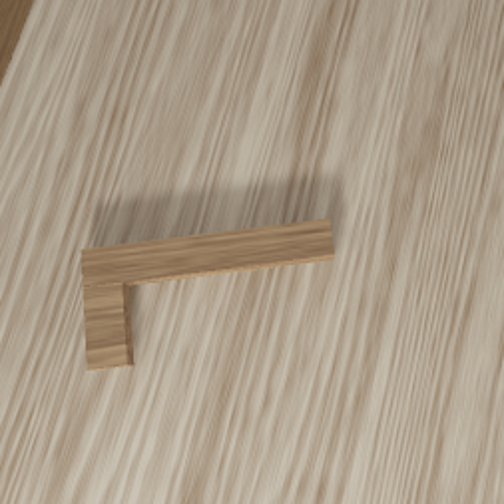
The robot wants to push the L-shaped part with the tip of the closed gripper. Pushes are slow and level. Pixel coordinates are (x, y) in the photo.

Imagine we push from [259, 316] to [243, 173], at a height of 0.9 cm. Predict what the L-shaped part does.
It slides, and turns counterclockwise by about 45° (seen from above).
